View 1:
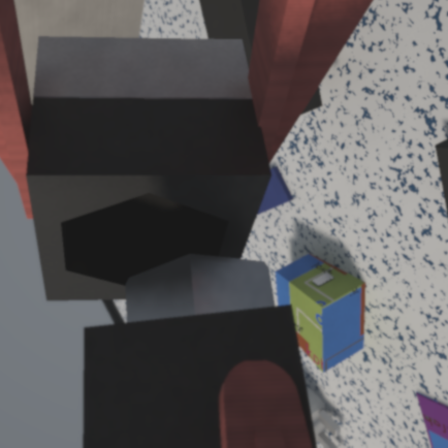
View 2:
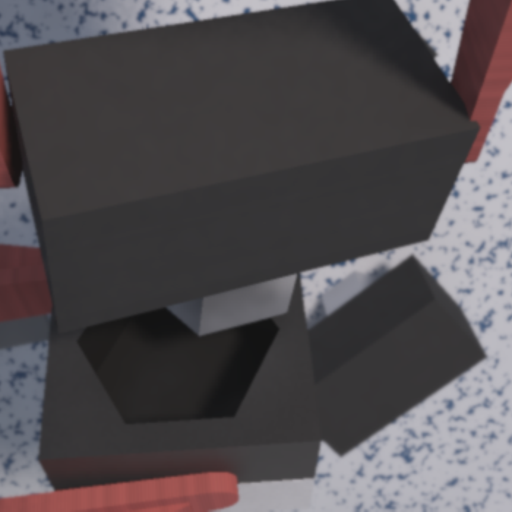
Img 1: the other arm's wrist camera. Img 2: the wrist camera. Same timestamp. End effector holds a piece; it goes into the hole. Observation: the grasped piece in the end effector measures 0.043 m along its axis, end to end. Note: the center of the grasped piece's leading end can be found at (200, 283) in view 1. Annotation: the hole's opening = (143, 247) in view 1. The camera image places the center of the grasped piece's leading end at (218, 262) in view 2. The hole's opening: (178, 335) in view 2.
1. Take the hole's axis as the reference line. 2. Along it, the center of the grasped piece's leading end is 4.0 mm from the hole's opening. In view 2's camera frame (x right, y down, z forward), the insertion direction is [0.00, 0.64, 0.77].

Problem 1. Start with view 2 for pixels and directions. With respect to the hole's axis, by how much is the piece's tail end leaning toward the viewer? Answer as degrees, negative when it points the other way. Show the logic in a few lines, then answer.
Leading end at (218, 262)
30 mm back along its center line: (232, 150)
If it were straight, that would be at (212, 151)
The difference has a component of 0.1 px toward the viewer
At about 5.33 px/mm, that's 0.1 / 5.33 = 0.0 mm
Its tail end leans asin(0.0 / 30) = 0° that way
So: 0
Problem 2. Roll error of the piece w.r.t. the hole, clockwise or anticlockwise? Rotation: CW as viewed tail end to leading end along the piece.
anticlockwise
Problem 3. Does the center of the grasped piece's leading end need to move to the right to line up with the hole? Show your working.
Leading end at (218, 262), hole at (178, 335)
Gap along the axis ≈ 4.0 mm
Pushed straight in, it lands at (218, 274)
Its miss has a component of 45.4 px to the right
Scale that way ≈ 5.87 px/mm
Offset = 45.4 / 5.87 = 7.7 mm
So: no
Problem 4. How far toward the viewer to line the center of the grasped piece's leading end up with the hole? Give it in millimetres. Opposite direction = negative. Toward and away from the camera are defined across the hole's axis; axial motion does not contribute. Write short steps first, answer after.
View 2: leading end at (218, 262), hole at (178, 335)
View 1: leading end at (200, 283), hole at (143, 247)
Let g be the gap along the axis, d the offset away from view 2's camera, and s the offset to the right in view 2
s ≈ 7.7 mm
In view 2 it looks 11.1 mm out along the axis: 0.46 g + 0.88 d - 0.05 s = 11.1
In view 1 it looks 7.6 mm out along the axis: 0.86 g + 0.02 d + 0.51 s = 7.6
Solving: g = 4.0 mm, d = 11.0 mm
So: 11.0
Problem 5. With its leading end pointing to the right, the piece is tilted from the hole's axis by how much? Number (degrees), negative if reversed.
-6
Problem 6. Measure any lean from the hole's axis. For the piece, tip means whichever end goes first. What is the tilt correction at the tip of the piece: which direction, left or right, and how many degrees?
Right, 6°
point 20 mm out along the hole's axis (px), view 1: (148, 351)
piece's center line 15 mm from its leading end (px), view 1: (208, 362)
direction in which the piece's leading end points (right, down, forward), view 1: [-0.05, -0.86, 0.52]
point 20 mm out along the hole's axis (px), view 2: (170, 271)
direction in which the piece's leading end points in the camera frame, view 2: [-0.10, 0.65, 0.76]
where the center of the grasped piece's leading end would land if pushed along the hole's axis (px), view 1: (198, 265)
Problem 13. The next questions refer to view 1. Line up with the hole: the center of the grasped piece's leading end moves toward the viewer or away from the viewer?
toward
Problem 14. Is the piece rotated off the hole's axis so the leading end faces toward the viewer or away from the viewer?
toward
